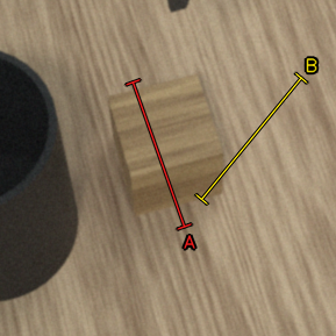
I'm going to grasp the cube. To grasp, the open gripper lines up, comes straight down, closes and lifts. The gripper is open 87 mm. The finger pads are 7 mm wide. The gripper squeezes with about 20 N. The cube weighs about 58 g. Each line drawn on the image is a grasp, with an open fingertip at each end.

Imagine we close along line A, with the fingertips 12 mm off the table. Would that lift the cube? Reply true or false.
true
